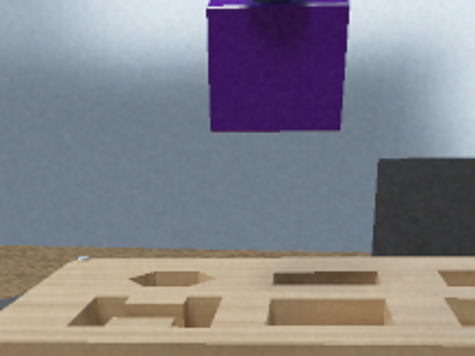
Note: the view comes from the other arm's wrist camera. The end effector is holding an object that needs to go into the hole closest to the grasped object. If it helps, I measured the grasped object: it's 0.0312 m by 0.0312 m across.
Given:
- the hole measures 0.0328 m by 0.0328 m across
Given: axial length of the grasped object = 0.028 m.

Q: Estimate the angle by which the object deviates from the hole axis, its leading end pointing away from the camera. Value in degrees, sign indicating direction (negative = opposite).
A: +22
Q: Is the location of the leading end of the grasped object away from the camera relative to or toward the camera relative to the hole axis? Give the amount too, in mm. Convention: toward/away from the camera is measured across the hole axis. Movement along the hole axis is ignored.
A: Hard to tell from this view: probably between 1 mm away and 13 mm away. I'd look again from closer, or from another side.
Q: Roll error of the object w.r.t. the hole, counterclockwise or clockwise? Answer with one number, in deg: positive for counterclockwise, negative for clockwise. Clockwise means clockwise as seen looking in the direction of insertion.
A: -1
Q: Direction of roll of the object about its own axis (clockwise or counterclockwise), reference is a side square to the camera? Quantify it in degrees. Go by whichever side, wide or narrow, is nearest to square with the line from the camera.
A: clockwise, 2 degrees
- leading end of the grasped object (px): [278, 105]
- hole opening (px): [328, 311]
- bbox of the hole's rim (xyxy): [265, 298, 395, 325]
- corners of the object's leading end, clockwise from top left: [222, 81], [340, 79], [340, 132], [210, 133]
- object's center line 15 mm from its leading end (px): [279, 41]
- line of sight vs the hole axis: 77 degrees
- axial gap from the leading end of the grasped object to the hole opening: 51 mm
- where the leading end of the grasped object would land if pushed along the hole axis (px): [273, 308]
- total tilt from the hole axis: 22 degrees
